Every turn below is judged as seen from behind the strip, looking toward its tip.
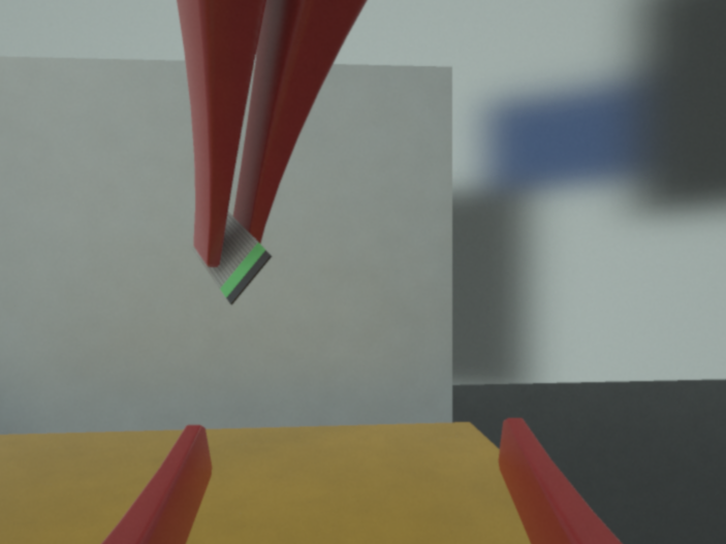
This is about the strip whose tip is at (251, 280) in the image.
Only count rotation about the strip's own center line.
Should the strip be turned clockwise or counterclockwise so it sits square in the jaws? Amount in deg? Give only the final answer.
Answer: clockwise, 31.0 degrees
